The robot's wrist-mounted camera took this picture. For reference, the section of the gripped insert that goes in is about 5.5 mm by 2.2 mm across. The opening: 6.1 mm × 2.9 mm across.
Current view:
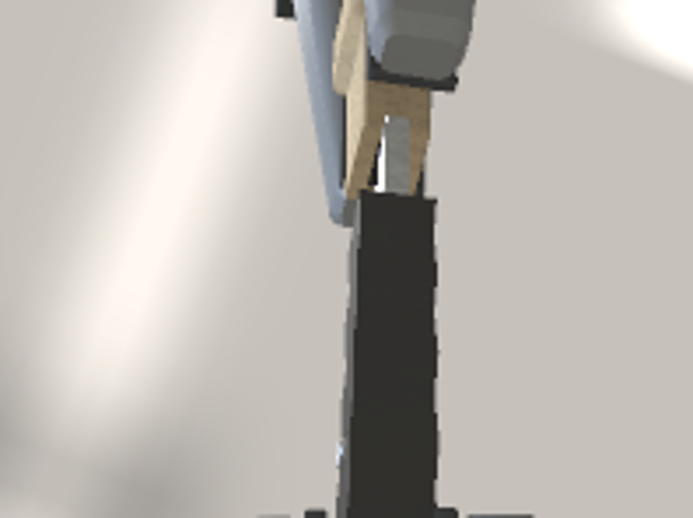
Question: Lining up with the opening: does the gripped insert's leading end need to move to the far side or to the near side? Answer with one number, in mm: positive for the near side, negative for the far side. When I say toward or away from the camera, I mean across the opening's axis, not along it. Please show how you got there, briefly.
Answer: Leading end at [393, 135], opening at [387, 166]
Gap along the axis ≈ 0.9 mm
Pushed straight in, it lands at [393, 129]
Its miss has a component of 36.8 px to the near side
Scale that way ≈ 7.72 px/mm
Offset = 36.8 / 7.72 = 4.8 mm
So: -4.8
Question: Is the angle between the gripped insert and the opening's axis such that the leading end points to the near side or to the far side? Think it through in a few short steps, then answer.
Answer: If it were straight, the gripped insert would be seen about 42° from end-on
It's seen about 35° from end-on
Its tail end leans 42 - 35 = 7° to the near side, so its leading end points to the far side
So: Far side
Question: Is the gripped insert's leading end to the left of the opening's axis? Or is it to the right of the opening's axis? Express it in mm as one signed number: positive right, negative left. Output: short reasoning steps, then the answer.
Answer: Leading end at [393, 135], opening at [387, 166]
Gap along the axis ≈ 0.9 mm
Pushed straight in, it lands at [393, 129]
Its miss has a component of 6.6 px right
Scale that way ≈ 10.39 px/mm
Offset = 6.6 / 10.39 = 0.6 mm
So: 0.6
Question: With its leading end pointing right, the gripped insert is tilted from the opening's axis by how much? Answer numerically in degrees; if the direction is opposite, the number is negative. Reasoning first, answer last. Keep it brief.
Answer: Leading end at [393, 135]
30 mm back along its center line: [389, 348]
If it were straight, that would be at [395, 378]
The difference has a component of 6.0 px left
At about 11.97 px/mm, that's 6.0 / 11.97 = 0.5 mm
Its tail end leans asin(0.5 / 30) = 1° that way, so its leading end points right
So: 1
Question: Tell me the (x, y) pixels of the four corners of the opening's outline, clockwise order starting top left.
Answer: [378, 141], [408, 145], [395, 191], [366, 187]
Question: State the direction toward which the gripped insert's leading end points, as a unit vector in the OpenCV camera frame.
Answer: [0.01, -0.70, 0.71]
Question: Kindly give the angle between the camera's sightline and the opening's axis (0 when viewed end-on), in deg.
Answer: 43 degrees
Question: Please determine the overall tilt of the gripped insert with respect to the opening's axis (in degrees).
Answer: 7 degrees
